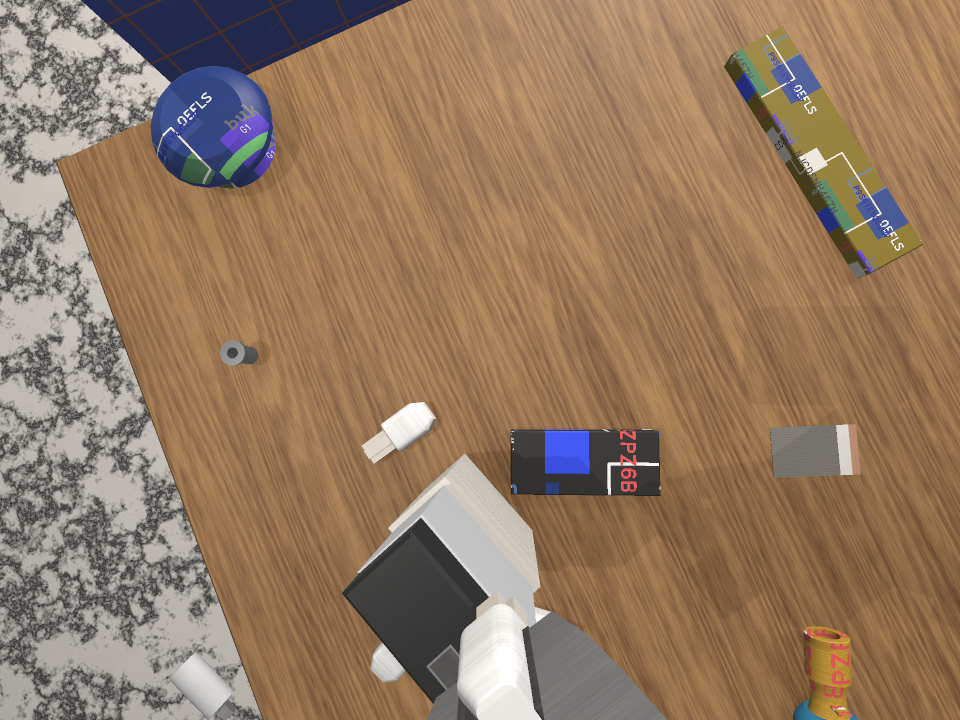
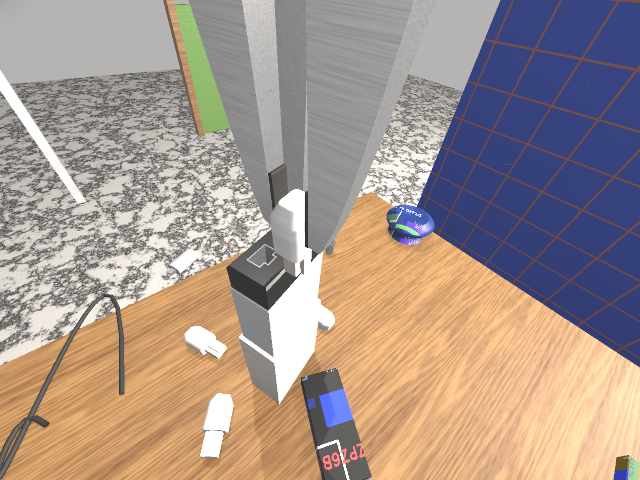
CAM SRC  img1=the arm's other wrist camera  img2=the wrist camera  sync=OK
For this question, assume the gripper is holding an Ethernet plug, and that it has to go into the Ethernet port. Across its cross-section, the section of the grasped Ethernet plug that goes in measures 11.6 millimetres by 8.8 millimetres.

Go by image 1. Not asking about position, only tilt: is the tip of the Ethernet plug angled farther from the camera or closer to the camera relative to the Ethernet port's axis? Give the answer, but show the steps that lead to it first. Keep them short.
Tip at (501, 617)
30 mm back along its center line: (507, 687)
If it were straight, that would be at (498, 678)
The difference has a component of 7.3 px farther from the camera
At about 5.37 px/mm, that's 7.3 / 5.37 = 1.4 mm
Its rear end leans asin(1.4 / 30) = 3° that way, so its tip points closer to the camera
Answer: closer
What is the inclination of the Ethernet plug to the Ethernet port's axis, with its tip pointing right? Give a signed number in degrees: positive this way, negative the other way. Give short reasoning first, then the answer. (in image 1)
Tip at (501, 617)
30 mm back along its center line: (507, 687)
If it were straight, that would be at (498, 678)
The difference has a component of 9.8 px right
At about 5.23 px/mm, that's 9.8 / 5.23 = 1.9 mm
Its rear end leans asin(1.9 / 30) = 4° that way, so its tip points left
Answer: -4
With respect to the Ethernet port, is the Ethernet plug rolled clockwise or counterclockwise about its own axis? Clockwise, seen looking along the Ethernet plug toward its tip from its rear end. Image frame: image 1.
clockwise
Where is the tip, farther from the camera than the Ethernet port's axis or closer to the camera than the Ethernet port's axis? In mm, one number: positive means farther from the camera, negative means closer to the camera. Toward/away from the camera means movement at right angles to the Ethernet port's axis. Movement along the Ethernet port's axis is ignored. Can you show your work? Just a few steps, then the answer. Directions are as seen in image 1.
Image 1: tip at (501, 617), Ethernet port at (456, 676)
Image 2: tip at (298, 265), Ethernet port at (262, 255)
Let g be the gap along the axis, d the offset away from image 1's camera, and s the offset to the right in image 1
s ≈ 9.2 mm
In image 1 it looks -14.6 mm out along the axis: 0.45 g + 0.89 d - 0.06 s = -14.6
In image 2 it looks -6.9 mm out along the axis: 0.68 g + 0.06 d - 0.73 s = -6.9
Solving: g = 1.2 mm, d = -16.4 mm
Answer: -16.4
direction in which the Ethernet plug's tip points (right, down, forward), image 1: [0.00, 0.02, 1.00]
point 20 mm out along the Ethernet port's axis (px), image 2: (258, 224)
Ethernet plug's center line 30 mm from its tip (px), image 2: (296, 219)
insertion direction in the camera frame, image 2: [-0.07, 0.71, 0.70]
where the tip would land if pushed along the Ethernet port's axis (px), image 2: (298, 267)
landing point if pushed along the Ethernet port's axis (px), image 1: (501, 614)
